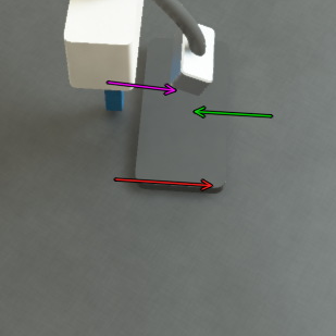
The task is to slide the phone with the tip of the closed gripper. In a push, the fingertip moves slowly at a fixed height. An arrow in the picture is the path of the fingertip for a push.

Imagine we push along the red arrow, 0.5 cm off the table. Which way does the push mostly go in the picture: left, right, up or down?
right

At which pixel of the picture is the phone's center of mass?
[184, 111]

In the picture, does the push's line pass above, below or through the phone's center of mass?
Below it

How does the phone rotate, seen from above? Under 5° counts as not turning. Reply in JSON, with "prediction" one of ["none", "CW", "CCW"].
{"prediction": "CCW"}
